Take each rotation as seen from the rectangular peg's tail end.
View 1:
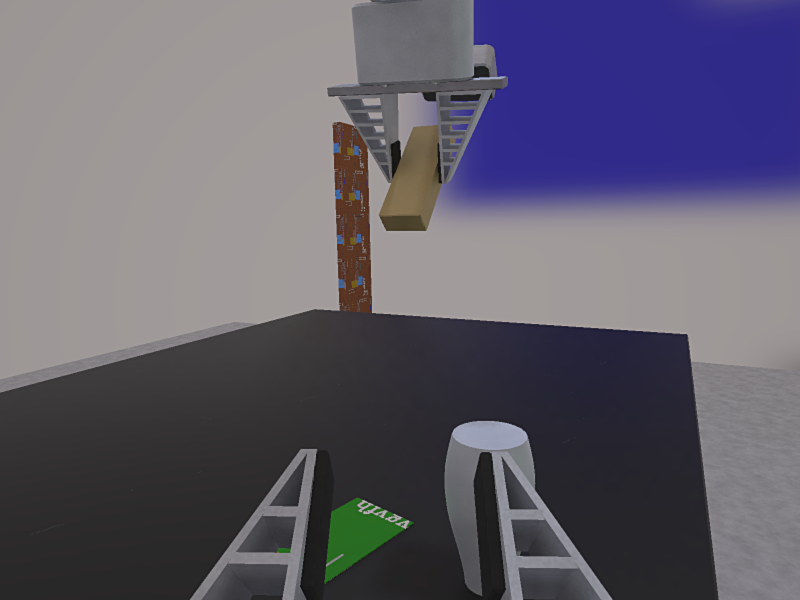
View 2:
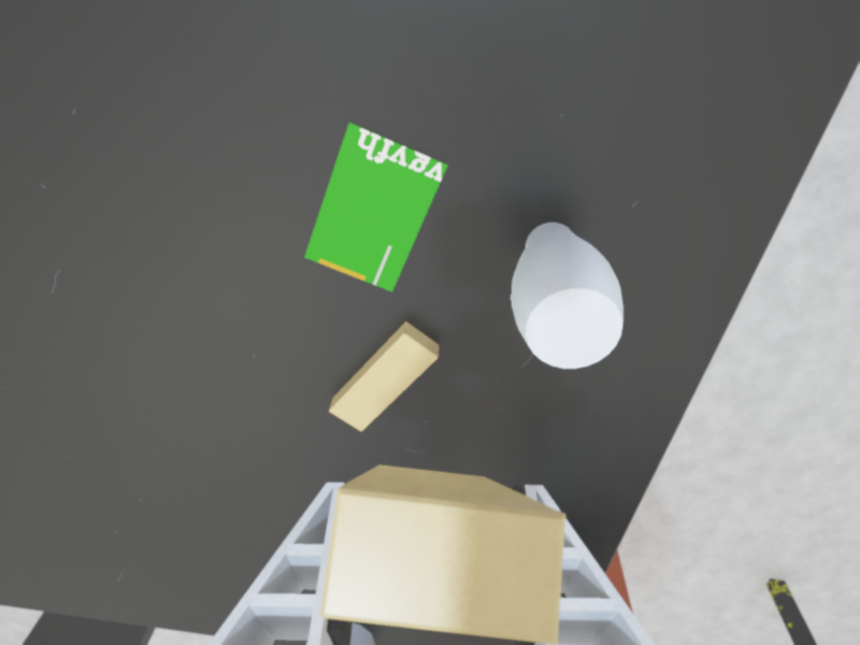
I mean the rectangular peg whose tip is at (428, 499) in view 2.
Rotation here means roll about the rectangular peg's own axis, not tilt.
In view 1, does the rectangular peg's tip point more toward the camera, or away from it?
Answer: Toward

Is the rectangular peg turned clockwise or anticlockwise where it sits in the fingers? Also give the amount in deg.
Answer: 5.8 degrees clockwise
